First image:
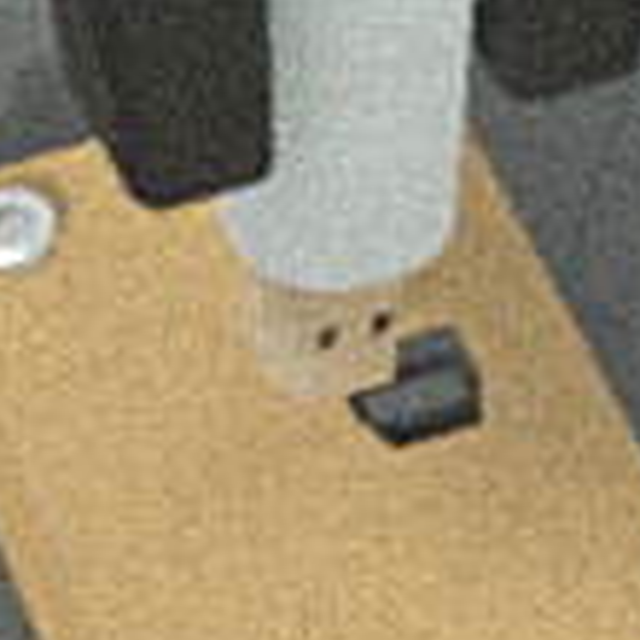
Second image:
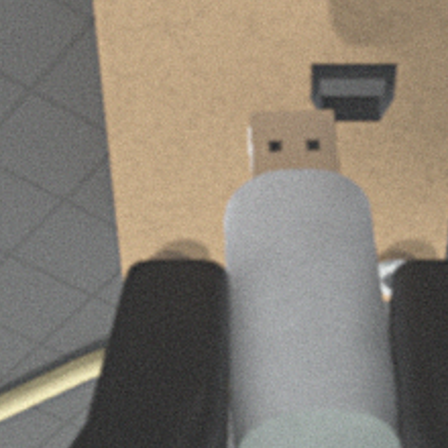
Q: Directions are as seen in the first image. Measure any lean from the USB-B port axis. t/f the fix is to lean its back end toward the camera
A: true

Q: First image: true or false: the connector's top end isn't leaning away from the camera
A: false

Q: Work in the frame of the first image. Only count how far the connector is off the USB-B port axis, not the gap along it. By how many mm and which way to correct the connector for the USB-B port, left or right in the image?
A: 6 mm right

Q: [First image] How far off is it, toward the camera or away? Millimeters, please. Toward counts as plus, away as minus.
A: +3 mm

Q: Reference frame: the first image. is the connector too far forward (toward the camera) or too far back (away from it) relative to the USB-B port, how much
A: too far forward, 3 mm
